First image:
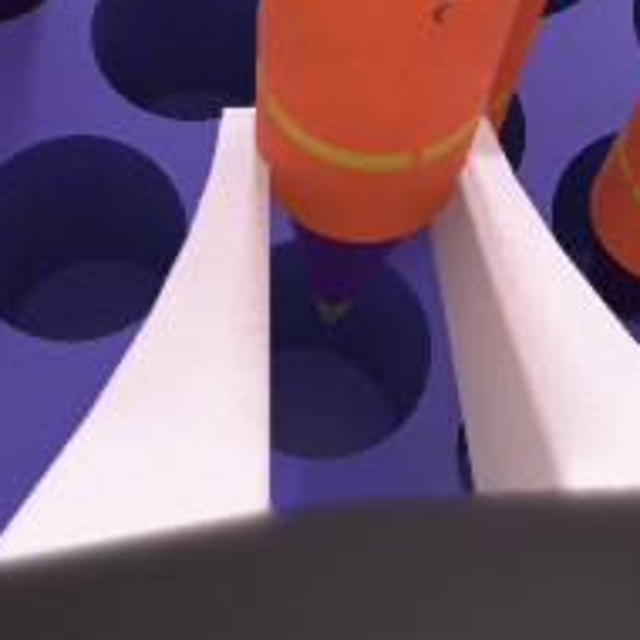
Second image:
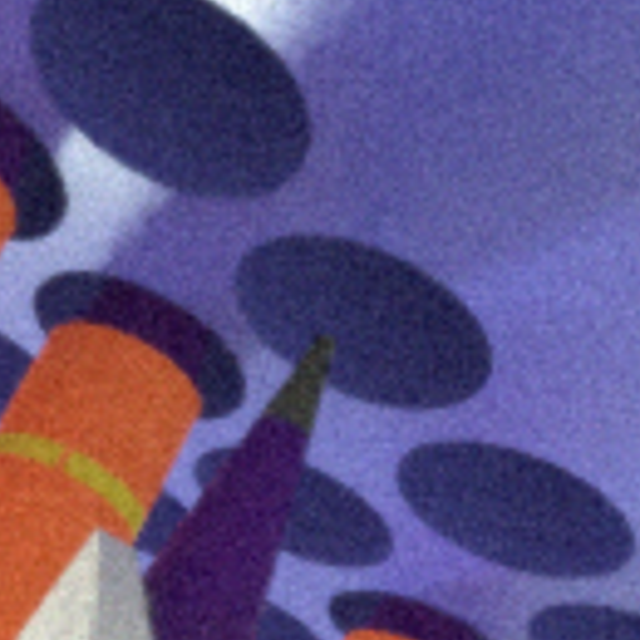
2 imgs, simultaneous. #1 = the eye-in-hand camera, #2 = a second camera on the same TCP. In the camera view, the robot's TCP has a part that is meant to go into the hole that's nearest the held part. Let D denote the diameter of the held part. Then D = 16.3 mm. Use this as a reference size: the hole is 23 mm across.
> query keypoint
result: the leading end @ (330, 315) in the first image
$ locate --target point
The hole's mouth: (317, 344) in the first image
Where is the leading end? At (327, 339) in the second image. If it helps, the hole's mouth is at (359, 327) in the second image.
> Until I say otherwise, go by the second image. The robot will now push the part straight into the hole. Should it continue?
Yes. It's lined up and straight, so push it straight in.
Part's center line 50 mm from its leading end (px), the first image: (371, 75)
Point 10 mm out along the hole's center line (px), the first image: (323, 310)
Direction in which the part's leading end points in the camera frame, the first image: [-0.03, 0.48, 0.87]
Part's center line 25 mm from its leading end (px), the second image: (207, 587)
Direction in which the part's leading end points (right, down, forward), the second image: [0.43, -0.83, 0.35]
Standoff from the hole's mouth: 1.1 mm
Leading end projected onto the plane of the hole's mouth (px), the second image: (332, 329)
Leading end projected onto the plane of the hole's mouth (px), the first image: (329, 319)

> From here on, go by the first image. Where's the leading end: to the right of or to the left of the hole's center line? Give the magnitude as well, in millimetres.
Right, 0.8 mm

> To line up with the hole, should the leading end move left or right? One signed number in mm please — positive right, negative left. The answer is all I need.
-0.8
